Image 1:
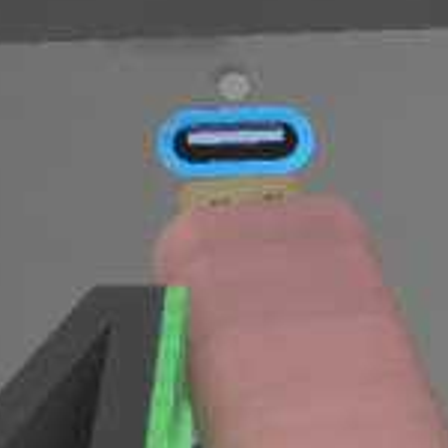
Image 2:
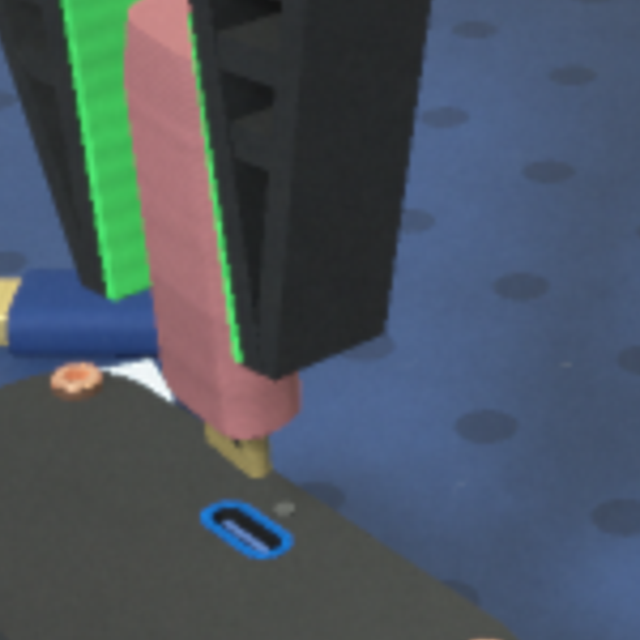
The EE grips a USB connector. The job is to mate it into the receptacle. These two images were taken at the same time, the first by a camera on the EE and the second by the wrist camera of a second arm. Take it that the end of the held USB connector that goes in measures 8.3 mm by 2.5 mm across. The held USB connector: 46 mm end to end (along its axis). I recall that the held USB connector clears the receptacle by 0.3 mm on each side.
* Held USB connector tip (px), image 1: (238, 191)
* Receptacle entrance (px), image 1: (235, 141)
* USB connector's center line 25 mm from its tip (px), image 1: (317, 420)
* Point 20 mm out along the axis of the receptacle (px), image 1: (252, 275)
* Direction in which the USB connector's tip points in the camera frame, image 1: [-0.22, -0.62, 0.76]
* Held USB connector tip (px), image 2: (239, 453)
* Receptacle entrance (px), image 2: (246, 529)
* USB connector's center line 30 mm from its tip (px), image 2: (208, 183)
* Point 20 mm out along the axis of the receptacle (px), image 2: (232, 337)
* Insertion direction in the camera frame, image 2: [0.02, 0.90, 0.43]
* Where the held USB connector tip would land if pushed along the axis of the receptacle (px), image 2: (244, 528)
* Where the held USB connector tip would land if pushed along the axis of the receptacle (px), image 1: (231, 142)
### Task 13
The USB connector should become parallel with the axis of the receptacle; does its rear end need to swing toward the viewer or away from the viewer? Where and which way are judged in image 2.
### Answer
Away
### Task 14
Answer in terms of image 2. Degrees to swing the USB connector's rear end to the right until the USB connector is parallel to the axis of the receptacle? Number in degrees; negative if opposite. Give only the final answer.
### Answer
+1.8
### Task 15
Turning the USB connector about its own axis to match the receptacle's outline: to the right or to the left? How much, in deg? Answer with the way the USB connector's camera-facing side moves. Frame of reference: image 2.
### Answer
0.0°
